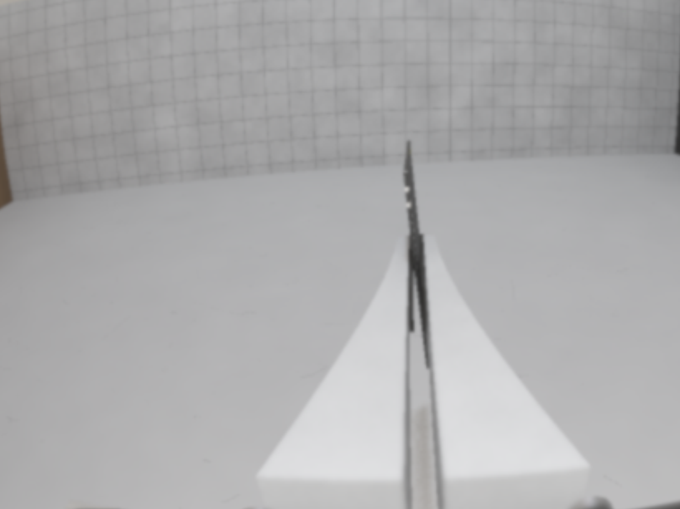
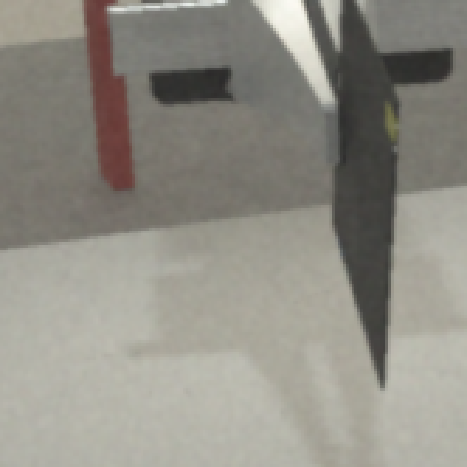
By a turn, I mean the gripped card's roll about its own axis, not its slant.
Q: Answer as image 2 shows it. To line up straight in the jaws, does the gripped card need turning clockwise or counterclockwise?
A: Counterclockwise
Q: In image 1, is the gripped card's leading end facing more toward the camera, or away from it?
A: Away
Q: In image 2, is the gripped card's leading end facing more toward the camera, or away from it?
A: Toward
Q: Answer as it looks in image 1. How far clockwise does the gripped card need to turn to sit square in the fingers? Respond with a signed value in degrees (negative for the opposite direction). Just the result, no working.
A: 5
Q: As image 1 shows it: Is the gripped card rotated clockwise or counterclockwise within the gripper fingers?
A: Counterclockwise
